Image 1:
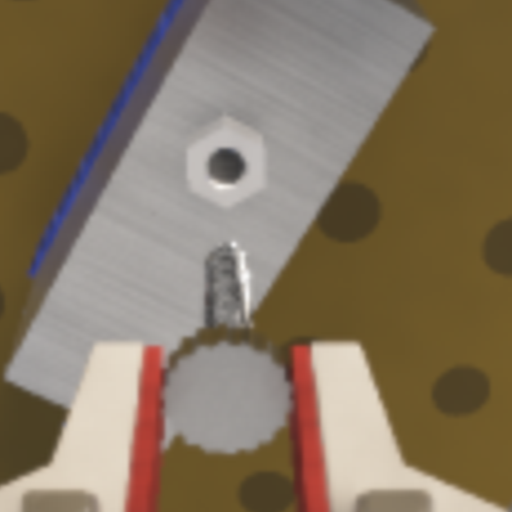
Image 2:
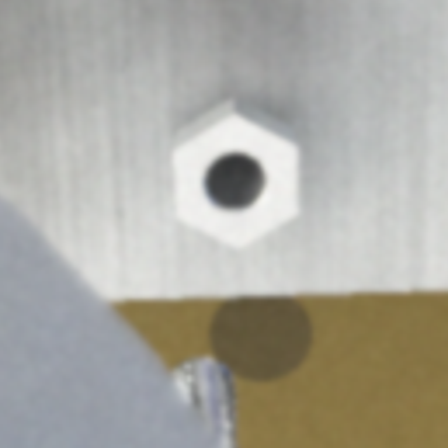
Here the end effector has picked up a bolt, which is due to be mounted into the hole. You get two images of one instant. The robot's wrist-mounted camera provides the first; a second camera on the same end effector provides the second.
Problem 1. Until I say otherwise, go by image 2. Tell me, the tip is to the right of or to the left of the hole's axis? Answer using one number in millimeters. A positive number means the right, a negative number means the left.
-3.5

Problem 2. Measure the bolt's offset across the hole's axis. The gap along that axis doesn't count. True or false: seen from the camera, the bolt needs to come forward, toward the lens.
True

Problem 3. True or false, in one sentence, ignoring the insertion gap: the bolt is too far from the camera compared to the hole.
True, it is too far from the camera.
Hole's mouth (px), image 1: (225,168)
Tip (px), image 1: (227,263)
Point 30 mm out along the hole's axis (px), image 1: (226,244)
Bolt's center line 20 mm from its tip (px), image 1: (226,338)
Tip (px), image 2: (200,387)
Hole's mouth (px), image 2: (236,182)
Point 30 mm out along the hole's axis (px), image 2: (239,295)
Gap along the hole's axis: 44.5 mm
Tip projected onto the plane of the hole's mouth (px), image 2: (203,202)
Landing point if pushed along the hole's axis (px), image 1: (225,145)

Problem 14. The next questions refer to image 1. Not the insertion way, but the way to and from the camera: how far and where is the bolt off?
4.1 mm too close to the camera
